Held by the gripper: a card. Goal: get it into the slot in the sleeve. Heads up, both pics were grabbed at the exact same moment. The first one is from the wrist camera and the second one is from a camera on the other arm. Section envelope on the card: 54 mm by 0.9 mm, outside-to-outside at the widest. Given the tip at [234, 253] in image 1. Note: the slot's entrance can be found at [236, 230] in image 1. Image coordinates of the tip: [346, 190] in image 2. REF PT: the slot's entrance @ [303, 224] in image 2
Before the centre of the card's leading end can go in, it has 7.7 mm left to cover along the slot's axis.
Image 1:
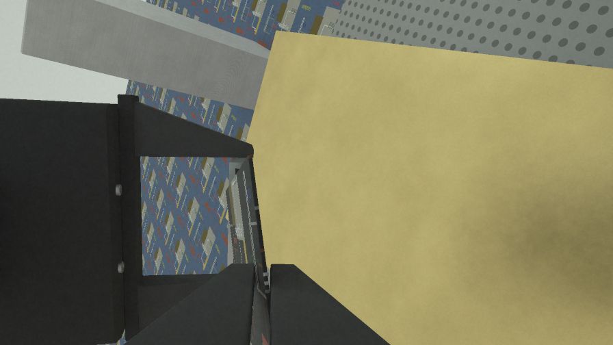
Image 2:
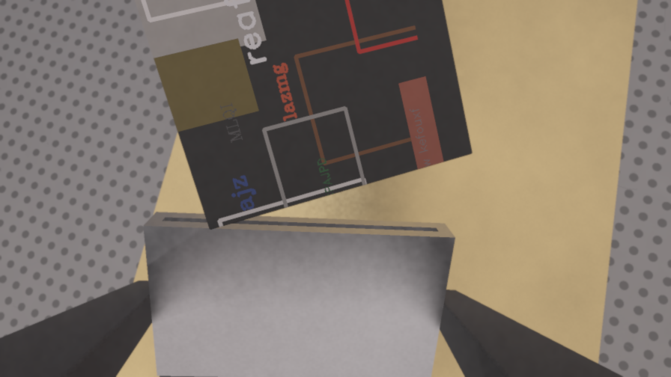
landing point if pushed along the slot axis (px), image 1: [235, 247]
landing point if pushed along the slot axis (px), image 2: [343, 226]
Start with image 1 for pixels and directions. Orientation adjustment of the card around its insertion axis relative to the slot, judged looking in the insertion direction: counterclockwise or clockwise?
clockwise
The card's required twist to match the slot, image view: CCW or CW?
CW
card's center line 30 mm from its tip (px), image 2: [305, 34]
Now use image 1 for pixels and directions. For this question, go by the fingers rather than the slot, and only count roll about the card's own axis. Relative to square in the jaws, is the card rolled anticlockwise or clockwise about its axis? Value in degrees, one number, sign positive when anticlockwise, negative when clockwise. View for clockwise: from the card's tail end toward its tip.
10
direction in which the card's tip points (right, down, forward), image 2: [0.25, 0.95, 0.18]
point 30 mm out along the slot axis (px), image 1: [229, 255]
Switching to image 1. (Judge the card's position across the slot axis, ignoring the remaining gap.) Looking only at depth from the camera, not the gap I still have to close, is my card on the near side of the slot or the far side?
It's on the far side.
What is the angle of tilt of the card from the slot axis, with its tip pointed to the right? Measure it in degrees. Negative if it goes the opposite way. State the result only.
-5
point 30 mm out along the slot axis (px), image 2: [310, 69]
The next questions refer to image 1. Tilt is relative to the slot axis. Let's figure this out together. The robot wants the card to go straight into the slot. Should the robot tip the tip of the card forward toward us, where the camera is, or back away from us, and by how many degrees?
Forward toward us, 19 degrees.
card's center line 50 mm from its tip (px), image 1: [247, 264]
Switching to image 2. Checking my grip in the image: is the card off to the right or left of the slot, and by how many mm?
Right, 8.1 mm
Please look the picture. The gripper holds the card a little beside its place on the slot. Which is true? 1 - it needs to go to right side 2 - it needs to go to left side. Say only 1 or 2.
2
